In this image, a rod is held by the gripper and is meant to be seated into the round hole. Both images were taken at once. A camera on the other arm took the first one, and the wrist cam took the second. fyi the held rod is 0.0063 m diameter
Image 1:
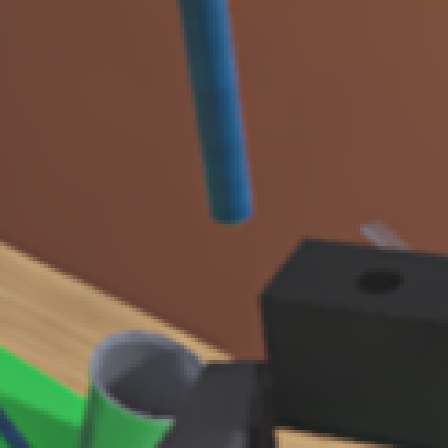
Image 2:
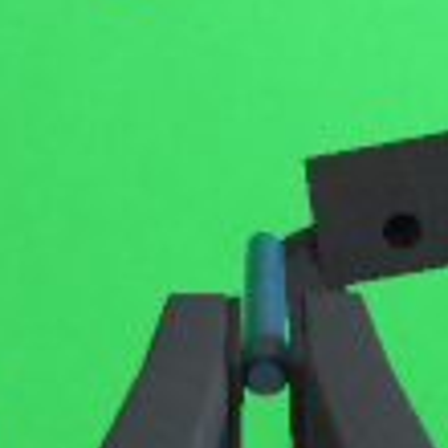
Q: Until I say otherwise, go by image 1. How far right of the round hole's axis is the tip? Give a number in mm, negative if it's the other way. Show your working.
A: Tip at [232, 218], round hole at [379, 279]
Gap along the axis ≈ 4.5 mm
Pushed straight in, it lands at [235, 246]
Its miss has a component of 139.2 px left
Scale that way ≈ 7.03 px/mm
Offset = 139.2 / 7.03 = 19.8 mm
Answer: -19.8
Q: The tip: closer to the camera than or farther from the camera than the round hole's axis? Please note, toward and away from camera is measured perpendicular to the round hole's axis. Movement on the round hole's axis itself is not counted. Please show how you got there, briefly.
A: Image 1: tip at [232, 218], round hole at [379, 279]
Image 2: tip at [264, 247], round hole at [402, 232]
Let g be the gap along the axis, d the offset away from image 1's camera, and s the offset to the right in image 1
s ≈ -19.8 mm
In image 1 it looks 9.7 mm out along the axis: 0.86 g + 0.52 d + 0.04 s = 9.7
In image 2 it looks -4.8 mm out along the axis: 0.38 g - 0.89 d - 0.25 s = -4.8
Solving: g = 4.4 mm, d = 12.8 mm
Answer: farther
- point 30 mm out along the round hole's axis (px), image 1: [368, 68]
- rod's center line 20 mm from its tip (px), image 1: [213, 85]
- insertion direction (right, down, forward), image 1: [0.03, 0.82, 0.57]
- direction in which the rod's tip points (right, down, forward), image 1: [0.03, 0.82, 0.57]
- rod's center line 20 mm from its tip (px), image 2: [264, 296]
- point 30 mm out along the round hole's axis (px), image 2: [426, 305]
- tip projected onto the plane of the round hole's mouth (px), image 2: [264, 237]
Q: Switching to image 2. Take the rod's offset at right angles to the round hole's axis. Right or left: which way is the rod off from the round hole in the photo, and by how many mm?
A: Left, 23.4 mm
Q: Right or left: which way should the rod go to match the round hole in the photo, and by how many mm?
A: Right, 23.4 mm
